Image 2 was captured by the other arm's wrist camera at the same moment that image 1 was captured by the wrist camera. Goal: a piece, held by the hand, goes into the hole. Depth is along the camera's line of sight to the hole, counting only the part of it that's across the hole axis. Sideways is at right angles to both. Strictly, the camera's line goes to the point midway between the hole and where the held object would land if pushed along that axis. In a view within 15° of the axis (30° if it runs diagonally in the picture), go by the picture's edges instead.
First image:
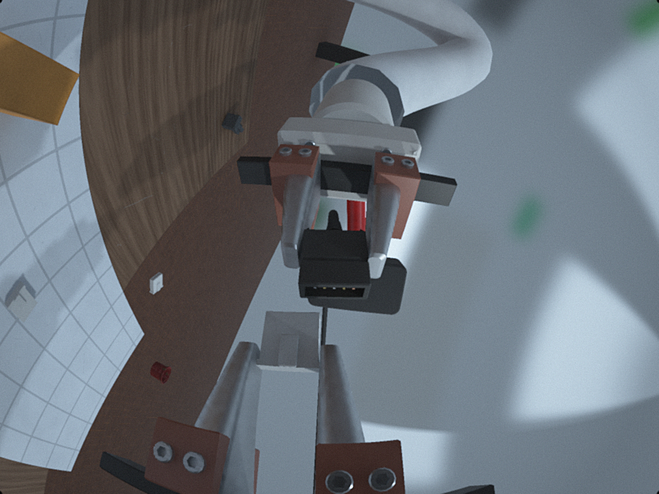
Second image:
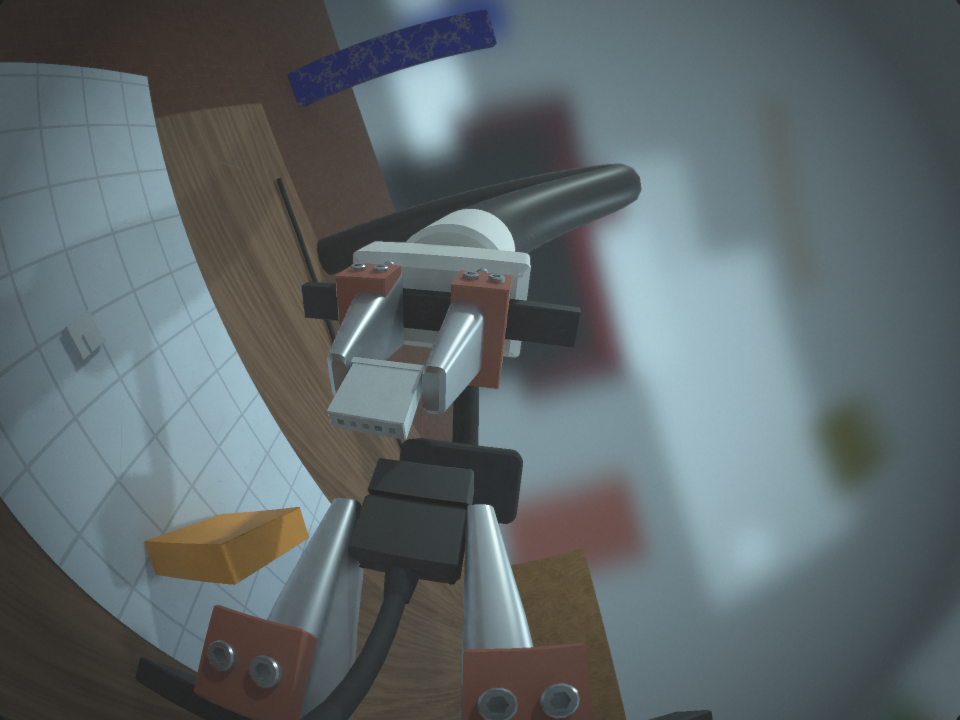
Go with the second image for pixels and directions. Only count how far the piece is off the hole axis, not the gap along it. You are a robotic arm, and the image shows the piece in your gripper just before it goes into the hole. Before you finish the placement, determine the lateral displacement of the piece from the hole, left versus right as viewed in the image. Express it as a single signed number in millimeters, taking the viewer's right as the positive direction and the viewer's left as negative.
-16.4 mm
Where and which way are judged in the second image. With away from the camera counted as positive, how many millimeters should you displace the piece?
6.1 mm
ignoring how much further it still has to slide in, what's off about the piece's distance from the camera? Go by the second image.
it's too close
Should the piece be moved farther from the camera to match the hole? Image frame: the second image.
Yes
